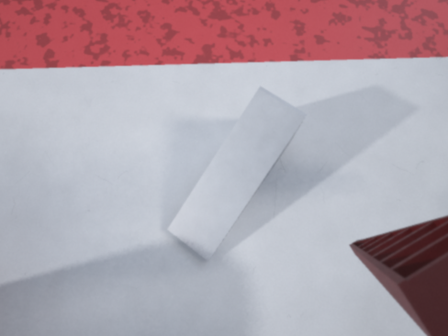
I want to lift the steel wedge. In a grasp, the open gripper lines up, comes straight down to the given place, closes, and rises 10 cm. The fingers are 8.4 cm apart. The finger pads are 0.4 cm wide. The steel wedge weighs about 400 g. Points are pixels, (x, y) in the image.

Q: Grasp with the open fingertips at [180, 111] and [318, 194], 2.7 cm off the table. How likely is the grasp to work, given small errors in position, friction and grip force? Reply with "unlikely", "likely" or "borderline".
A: borderline
